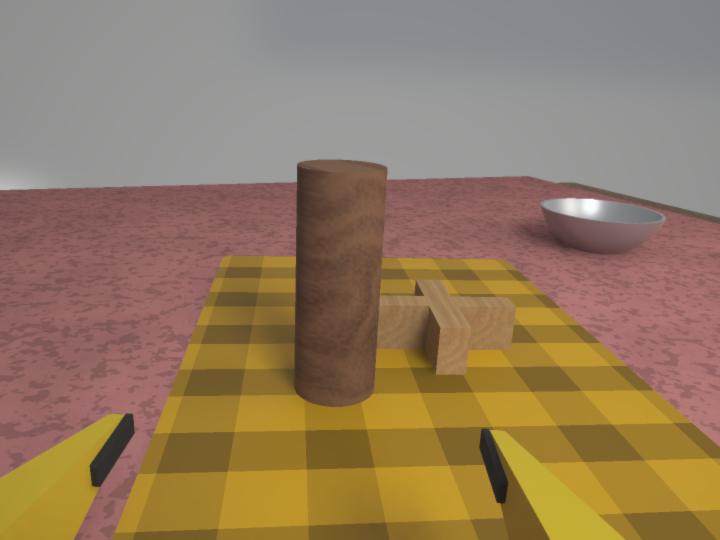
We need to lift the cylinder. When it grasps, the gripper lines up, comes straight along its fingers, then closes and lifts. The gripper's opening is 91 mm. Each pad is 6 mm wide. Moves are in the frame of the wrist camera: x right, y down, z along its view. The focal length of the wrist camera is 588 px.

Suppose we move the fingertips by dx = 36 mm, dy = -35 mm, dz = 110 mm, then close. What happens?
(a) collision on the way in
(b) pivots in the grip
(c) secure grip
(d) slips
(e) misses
a

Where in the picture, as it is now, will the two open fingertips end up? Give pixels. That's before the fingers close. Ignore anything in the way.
(308, 280) and (509, 289)

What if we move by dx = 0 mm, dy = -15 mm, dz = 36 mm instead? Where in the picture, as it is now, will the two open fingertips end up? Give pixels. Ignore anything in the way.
(177, 347) and (457, 360)

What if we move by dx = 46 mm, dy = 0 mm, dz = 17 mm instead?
(314, 408) and (624, 421)

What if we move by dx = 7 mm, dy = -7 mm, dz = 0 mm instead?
(161, 396) and (506, 410)

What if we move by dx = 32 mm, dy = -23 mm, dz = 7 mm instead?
(259, 332) and (589, 347)
